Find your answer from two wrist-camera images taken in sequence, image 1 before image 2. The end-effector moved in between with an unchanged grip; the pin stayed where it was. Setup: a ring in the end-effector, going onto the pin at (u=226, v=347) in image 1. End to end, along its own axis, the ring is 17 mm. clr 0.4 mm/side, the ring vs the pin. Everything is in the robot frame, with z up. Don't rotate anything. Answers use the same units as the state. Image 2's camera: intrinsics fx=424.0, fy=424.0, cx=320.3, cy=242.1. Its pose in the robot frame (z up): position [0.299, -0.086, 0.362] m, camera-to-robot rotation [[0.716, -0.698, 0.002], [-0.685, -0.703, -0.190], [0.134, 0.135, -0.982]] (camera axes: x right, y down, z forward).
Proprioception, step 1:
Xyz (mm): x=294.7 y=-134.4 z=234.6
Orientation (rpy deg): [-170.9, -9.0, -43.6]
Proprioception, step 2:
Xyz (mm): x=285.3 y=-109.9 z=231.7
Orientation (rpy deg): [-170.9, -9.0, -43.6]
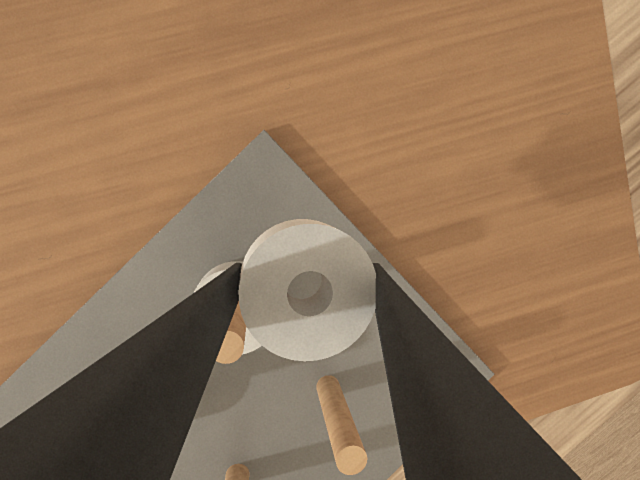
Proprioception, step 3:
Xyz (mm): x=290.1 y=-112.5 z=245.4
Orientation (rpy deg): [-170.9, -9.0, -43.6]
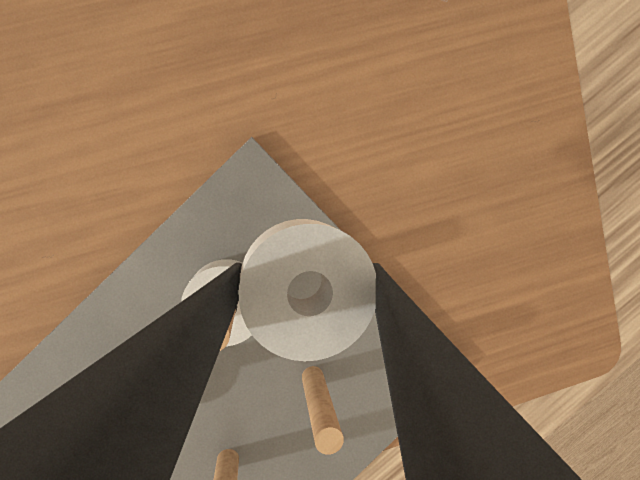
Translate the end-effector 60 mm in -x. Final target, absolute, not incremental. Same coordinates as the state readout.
x=230.1 y=-112.5 z=245.4
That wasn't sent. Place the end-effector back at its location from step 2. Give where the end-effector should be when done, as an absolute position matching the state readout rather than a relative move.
x=285.3 y=-109.9 z=231.7
